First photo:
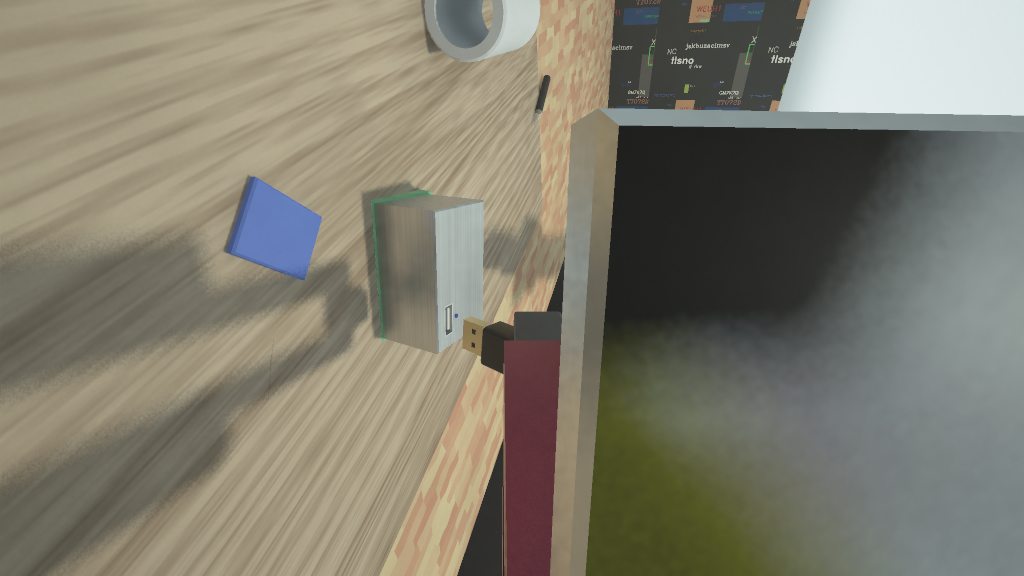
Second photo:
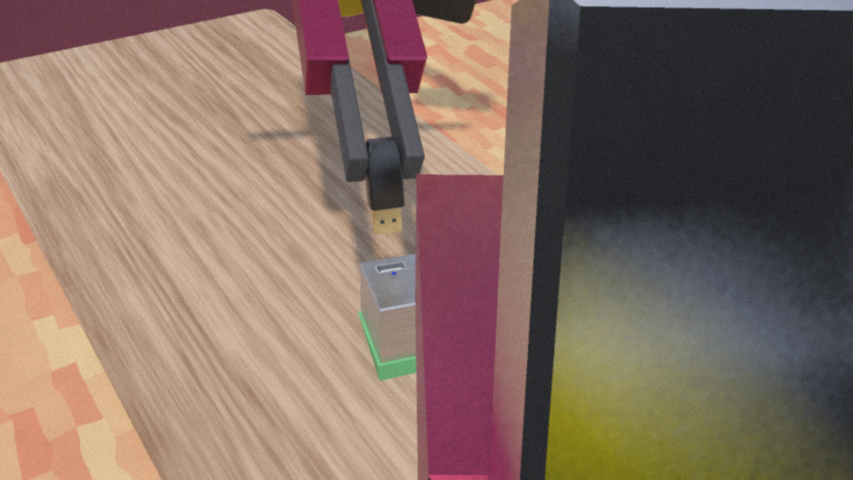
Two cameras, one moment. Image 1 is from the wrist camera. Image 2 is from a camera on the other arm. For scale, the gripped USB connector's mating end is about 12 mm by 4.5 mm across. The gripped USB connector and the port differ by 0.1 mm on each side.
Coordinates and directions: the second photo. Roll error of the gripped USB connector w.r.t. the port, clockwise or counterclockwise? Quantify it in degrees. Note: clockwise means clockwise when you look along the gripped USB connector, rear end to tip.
clockwise, 3 degrees
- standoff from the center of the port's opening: 13.6 mm
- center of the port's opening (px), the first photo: (448, 319)
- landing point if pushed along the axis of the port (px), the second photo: (388, 257)
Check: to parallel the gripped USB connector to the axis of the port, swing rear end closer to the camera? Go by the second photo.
yes
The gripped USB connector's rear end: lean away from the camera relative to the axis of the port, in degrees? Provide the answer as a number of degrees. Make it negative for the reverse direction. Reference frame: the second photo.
10
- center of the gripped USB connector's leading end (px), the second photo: (388, 231)
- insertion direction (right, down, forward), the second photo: [-0.03, 0.85, 0.53]
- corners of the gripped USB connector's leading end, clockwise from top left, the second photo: (373, 231), (400, 228), (402, 231), (375, 235)
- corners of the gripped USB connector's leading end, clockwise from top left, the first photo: (463, 318), (471, 315), (469, 344), (461, 348)
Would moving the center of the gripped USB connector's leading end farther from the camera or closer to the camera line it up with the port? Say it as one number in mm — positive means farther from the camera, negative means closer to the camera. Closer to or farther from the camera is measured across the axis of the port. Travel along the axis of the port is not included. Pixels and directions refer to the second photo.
-7.7
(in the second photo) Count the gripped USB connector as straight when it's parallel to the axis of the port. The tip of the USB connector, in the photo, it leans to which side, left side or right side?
right
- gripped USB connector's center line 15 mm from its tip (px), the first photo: (496, 344)
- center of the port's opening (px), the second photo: (390, 267)
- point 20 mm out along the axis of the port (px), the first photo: (491, 330)
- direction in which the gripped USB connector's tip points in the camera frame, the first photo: [-0.78, -0.25, 0.57]
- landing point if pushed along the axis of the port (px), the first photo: (437, 324)
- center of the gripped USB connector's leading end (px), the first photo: (466, 332)
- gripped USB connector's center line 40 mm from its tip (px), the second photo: (381, 141)
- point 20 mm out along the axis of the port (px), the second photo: (390, 228)
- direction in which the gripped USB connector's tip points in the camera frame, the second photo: [0.05, 0.93, 0.37]
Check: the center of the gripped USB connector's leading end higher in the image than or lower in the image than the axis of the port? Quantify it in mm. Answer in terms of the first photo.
lower, 2.9 mm
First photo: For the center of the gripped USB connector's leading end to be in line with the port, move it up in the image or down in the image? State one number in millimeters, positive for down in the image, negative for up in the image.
-2.9
